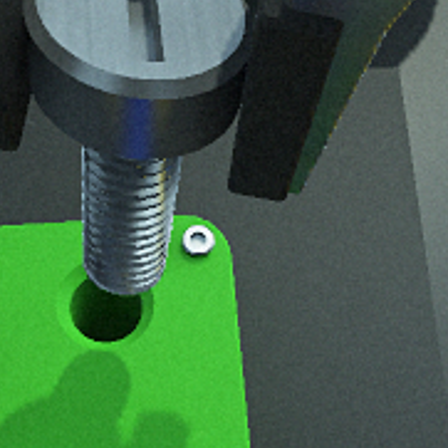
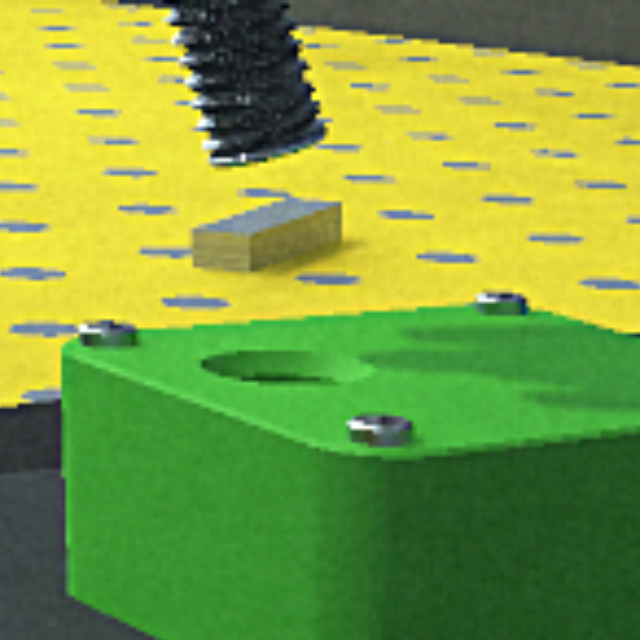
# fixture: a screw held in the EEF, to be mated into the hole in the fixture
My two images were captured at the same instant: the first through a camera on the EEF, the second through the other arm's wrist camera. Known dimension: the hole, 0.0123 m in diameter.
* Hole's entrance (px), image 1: (105, 303)
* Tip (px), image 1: (124, 263)
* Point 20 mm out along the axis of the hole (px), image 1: (91, 257)
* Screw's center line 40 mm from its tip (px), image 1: (141, 18)
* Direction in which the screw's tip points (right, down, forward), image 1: [-0.17, 0.44, 0.88]
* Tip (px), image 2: (269, 151)
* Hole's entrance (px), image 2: (287, 366)
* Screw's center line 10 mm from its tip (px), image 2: (237, 42)
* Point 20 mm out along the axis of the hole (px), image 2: (287, 148)
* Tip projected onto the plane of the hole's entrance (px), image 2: (270, 357)
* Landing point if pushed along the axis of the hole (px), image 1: (132, 307)
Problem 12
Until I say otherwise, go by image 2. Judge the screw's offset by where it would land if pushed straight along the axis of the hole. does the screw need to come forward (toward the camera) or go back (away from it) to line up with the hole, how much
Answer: forward, 4.4 mm
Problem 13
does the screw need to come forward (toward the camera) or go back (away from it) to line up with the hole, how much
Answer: forward, 4.4 mm
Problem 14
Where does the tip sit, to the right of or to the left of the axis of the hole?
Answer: Left
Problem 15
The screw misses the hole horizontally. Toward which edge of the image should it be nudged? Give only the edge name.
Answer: right
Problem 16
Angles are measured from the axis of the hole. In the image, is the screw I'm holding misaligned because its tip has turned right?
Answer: Yes
